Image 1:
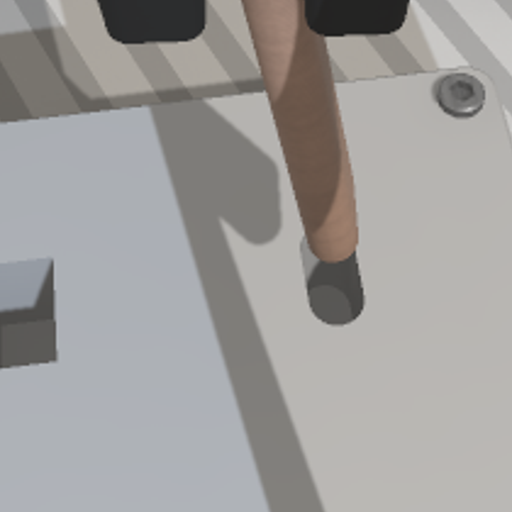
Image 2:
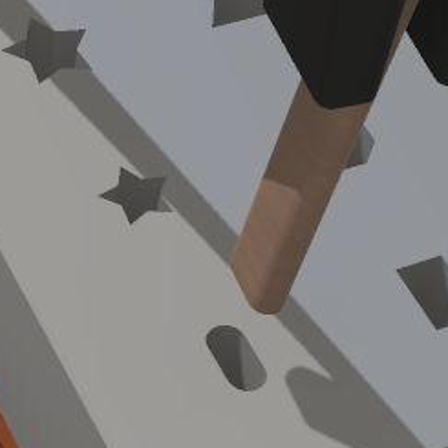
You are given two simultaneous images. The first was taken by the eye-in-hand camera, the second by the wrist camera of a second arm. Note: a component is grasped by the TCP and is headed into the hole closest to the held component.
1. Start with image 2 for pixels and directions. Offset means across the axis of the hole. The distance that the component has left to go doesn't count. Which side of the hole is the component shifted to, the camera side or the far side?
The far side, 1 mm.
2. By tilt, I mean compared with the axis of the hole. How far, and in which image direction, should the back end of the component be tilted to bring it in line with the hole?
5° to the left
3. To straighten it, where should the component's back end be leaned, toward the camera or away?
It should be leaned toward the camera.
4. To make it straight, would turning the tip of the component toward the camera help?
No
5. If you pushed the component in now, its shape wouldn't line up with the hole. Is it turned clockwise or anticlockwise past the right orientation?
It's turned clockwise past it.
